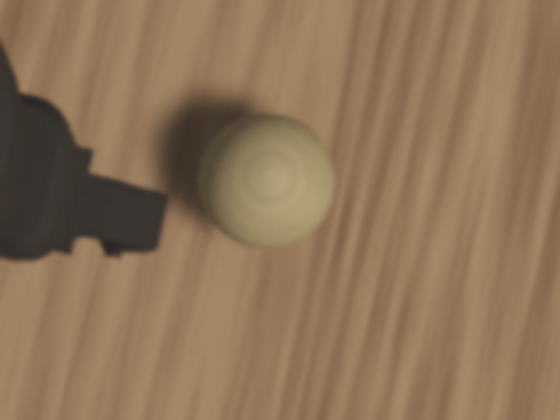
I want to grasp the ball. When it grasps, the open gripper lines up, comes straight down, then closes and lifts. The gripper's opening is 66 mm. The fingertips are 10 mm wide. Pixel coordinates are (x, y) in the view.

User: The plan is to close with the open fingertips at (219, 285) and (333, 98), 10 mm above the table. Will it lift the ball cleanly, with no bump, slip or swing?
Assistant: Yes.
